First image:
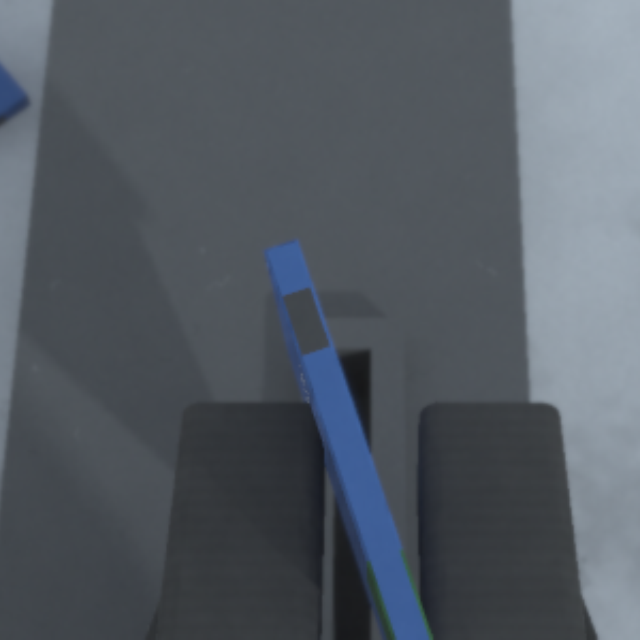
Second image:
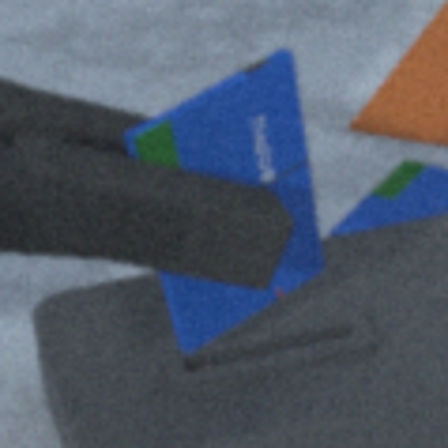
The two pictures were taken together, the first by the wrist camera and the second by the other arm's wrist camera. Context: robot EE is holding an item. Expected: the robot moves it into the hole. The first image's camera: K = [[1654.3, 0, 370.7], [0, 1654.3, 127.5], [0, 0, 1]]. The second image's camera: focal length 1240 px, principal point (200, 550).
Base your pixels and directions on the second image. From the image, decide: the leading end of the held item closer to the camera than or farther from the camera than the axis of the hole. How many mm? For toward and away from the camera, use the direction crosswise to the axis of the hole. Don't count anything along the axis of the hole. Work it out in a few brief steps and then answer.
The second image: bottom at (253, 309), hole at (268, 347)
The first image: bottom at (351, 501), hole at (352, 497)
Let g be the gap along the axis, d the offset away from the second image's camera, and s the offset to the right in the second image
s ≈ -2.1 mm
In the second image it looks 5.2 mm out along the axis: 0.82 g + 0.58 d = 5.2
In the first image it looks 0.0 mm across the axis (right is positive): -0.94 d + 0.34 s = 0.0
Solving: g = 6.9 mm, d = -0.8 mm
Answer: 0.8 mm closer
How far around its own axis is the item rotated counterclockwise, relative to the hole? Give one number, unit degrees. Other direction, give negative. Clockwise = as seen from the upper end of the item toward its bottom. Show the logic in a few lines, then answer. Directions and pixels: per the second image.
Across its bottom, its midline runs from (184, 352) to (320, 267)
Matched to the hole, that would run from (171, 338) to (334, 280)
So it's rolled about 19° counterclockwise
Answer: 19
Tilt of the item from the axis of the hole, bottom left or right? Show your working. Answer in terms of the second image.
Bottom at (253, 309)
30 mm back along its center line: (213, 106)
If it were straight, that would be at (250, 97)
The difference has a component of 37.5 px left
At about 8.32 px/mm, that's 37.5 / 8.32 = 4.5 mm
Its upper end leans asin(4.5 / 30) = 9° that way, so its bottom points right
Answer: Right
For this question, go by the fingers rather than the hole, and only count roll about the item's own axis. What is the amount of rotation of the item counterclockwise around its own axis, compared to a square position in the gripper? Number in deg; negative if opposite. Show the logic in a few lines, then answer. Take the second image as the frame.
Across its bottom, its midline runs from (184, 352) to (320, 267)
Square in the fingers, that would run from (171, 338) to (334, 280)
So it's rolled about 19° counterclockwise
Answer: 19
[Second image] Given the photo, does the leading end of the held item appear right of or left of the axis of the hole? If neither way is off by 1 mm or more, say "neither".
Left
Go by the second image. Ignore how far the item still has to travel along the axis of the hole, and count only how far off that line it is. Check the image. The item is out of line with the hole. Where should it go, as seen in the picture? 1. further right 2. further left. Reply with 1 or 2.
1
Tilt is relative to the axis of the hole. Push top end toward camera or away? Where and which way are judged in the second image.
away
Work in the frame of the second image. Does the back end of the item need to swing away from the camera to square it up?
Yes
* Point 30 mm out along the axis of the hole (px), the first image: (351, 368)
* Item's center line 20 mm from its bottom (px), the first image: (348, 466)
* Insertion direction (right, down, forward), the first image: [-0.01, 0.47, 0.88]
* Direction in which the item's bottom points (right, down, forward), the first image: [0.00, 0.32, 0.95]
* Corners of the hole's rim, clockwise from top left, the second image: (181, 359), (347, 323), (355, 335), (187, 371)
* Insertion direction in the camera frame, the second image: [0.04, 0.71, 0.70]
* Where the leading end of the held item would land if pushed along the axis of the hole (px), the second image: (254, 350)
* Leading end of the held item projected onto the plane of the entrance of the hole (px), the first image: (352, 525)
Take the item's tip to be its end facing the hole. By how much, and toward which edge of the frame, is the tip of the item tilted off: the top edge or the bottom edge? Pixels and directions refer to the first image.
9° toward the top edge
